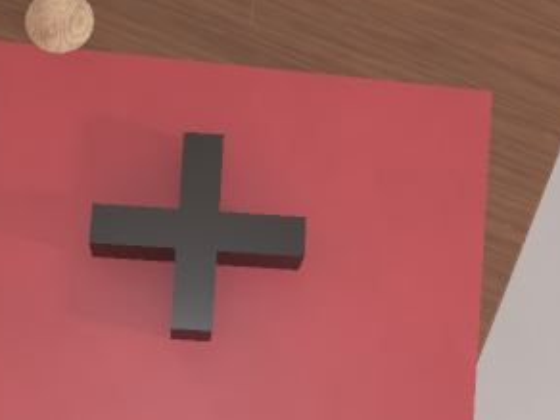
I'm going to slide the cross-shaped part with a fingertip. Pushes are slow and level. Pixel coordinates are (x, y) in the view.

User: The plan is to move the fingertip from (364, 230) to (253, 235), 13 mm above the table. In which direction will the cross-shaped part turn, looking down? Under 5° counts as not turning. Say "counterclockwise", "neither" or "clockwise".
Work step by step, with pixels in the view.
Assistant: In the view, it goes mostly left.
The center of mass is at (197, 237).
The push's line passes through the center of mass.
Pushing left, through the center of mass, slides it with almost no turn.
Answer: neither
